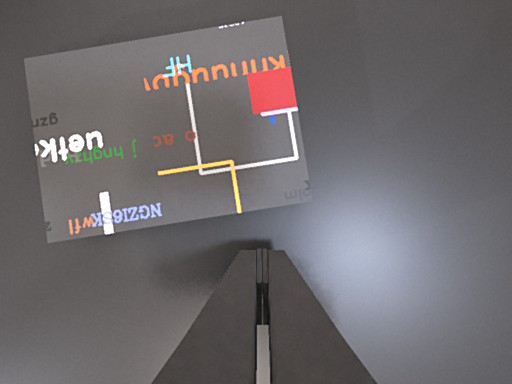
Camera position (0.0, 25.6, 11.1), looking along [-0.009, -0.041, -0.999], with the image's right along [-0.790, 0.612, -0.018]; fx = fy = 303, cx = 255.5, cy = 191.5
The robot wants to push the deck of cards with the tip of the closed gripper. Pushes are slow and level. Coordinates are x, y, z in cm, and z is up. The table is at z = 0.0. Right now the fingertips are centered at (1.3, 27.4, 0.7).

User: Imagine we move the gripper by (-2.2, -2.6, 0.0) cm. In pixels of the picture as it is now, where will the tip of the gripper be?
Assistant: (266, 168)

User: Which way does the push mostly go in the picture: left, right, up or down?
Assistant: up

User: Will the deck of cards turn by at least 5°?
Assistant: Yes

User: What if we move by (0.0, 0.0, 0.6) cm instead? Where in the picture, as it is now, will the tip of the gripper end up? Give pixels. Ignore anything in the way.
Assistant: (262, 272)

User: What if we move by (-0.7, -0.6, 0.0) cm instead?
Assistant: (266, 241)

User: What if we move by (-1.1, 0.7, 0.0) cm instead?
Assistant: (300, 266)
